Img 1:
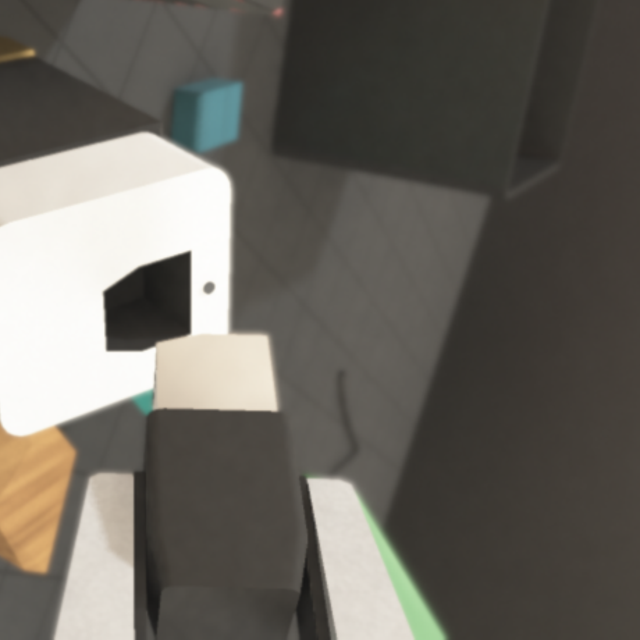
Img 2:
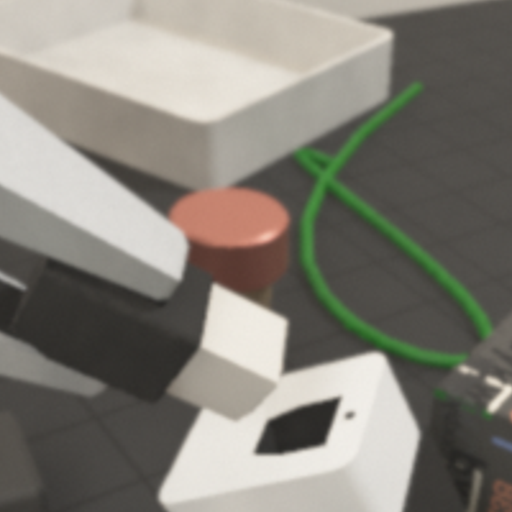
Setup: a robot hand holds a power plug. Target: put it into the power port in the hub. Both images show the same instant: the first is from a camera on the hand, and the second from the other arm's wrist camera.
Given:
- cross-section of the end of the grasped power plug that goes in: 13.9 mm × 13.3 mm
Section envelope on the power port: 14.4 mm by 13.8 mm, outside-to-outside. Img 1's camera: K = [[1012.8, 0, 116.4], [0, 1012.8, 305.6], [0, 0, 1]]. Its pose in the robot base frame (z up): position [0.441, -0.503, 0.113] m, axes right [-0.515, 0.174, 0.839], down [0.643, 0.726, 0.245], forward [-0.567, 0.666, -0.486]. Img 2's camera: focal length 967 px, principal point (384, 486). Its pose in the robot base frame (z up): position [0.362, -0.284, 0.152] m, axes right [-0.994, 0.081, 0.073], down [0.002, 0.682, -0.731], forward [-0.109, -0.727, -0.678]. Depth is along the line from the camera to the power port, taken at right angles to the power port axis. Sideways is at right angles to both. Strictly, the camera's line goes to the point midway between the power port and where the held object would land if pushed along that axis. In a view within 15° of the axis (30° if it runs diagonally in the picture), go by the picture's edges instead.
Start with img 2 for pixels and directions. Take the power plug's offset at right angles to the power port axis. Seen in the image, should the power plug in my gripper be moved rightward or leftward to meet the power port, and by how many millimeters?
Rightward, 0.9 mm
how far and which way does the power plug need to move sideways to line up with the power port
0.9 mm right
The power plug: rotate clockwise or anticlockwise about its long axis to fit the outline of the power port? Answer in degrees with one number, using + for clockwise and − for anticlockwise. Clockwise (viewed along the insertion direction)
0
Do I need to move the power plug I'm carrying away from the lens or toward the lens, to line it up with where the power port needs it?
I need to move it away from the lens.
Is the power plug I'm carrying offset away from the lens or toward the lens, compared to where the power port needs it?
It's offset toward the lens.
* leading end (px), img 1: (207, 368)
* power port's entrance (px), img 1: (149, 307)
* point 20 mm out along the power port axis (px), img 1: (235, 374)
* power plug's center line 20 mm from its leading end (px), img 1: (216, 494)
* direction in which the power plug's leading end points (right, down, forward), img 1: [0.01, -0.69, 0.72]
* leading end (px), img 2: (261, 376)
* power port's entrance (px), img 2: (296, 428)
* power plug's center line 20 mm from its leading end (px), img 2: (142, 321)
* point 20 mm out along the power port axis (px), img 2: (241, 330)
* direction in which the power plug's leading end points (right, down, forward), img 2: [0.82, 0.36, 0.45]
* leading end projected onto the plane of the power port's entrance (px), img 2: (296, 439)
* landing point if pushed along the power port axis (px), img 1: (154, 325)
